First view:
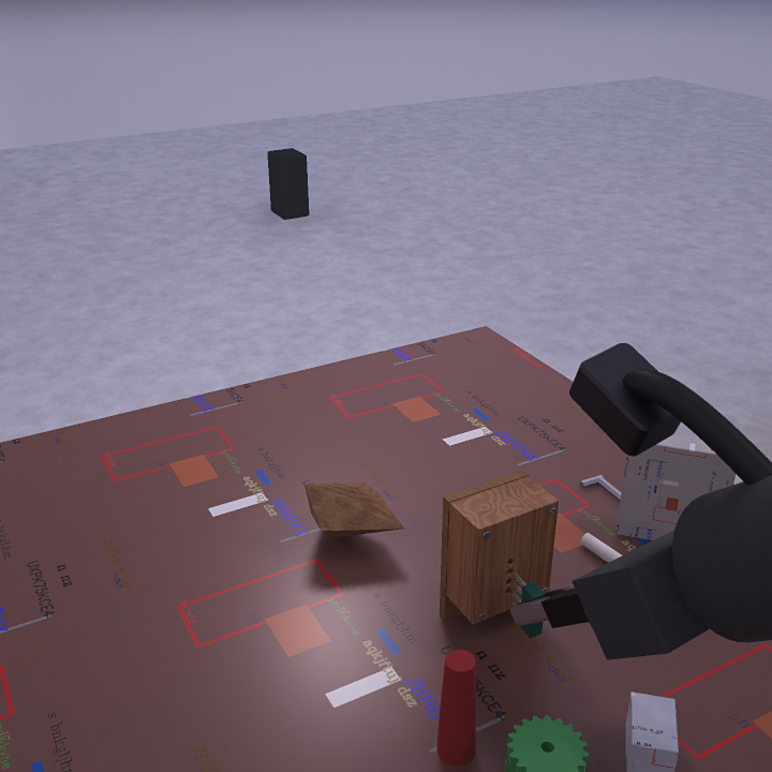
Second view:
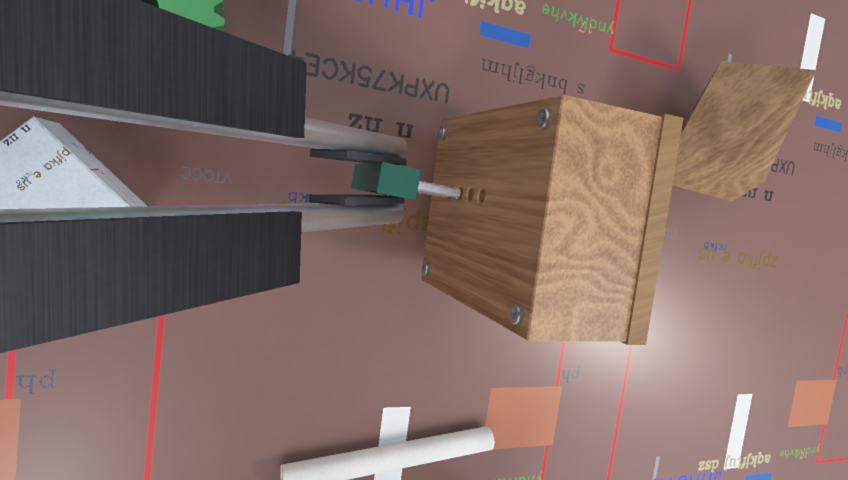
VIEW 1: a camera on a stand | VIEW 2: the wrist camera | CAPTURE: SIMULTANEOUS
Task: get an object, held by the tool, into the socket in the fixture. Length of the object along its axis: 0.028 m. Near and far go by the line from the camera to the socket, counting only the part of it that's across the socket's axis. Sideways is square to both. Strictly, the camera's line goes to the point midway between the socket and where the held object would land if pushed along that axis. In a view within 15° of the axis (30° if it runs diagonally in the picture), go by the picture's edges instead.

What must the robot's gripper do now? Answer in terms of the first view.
Tilt the object's rear end 3° toward the top of the picture and 2° further from the camera, pivoting on its leading end. Shift the object 4.0 mm toward the top of the picture and 5.8 mm nearer to the camera. Then guide it straight in.
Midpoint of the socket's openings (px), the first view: (509, 576)
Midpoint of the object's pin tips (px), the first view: (513, 589)
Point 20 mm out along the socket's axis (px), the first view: (528, 595)
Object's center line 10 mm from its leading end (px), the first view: (522, 598)
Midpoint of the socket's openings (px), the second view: (464, 193)
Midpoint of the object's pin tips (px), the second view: (443, 192)
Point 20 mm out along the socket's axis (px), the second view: (407, 186)
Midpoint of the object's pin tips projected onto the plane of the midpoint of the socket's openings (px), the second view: (455, 193)
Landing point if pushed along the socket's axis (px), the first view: (509, 585)
